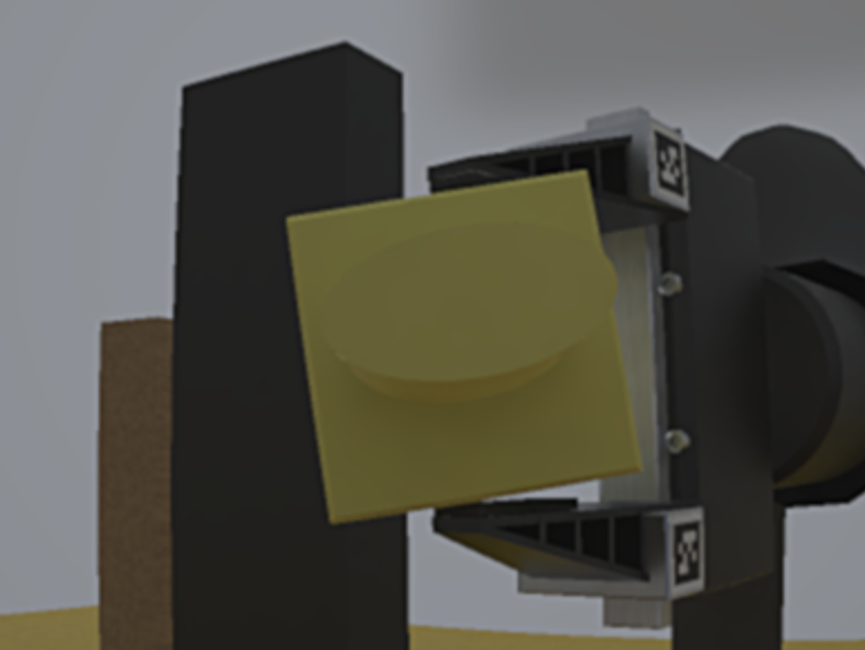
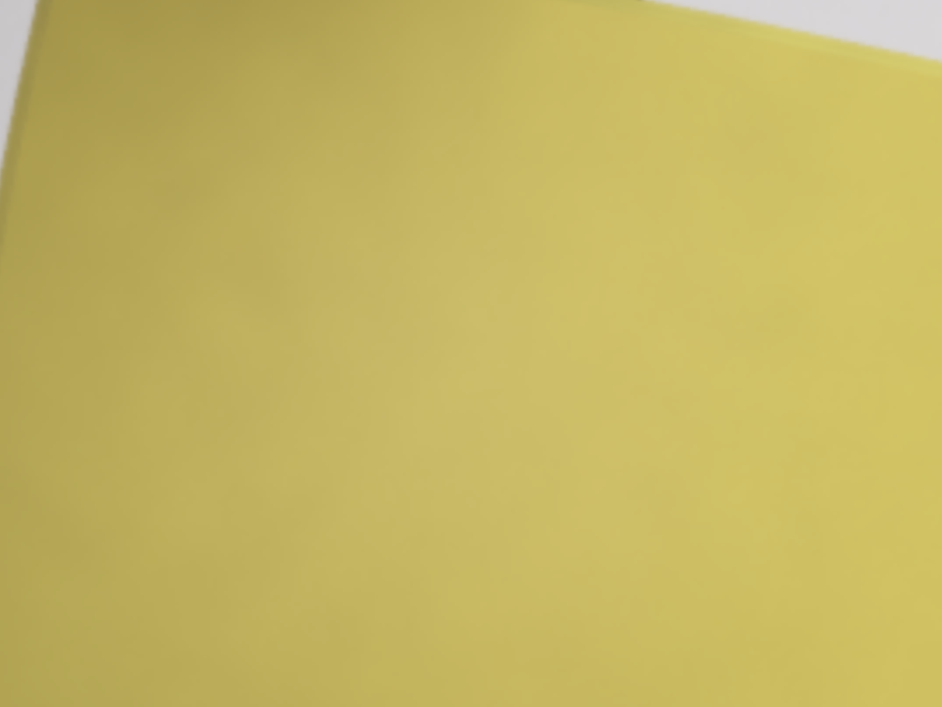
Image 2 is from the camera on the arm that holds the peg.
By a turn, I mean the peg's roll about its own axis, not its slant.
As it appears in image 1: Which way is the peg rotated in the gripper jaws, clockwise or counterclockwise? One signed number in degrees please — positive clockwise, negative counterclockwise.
-8.4

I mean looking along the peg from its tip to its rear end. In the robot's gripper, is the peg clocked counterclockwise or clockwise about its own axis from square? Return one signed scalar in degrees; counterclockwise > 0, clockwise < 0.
+8.4

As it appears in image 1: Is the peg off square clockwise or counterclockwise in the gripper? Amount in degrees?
counterclockwise, 8.4°
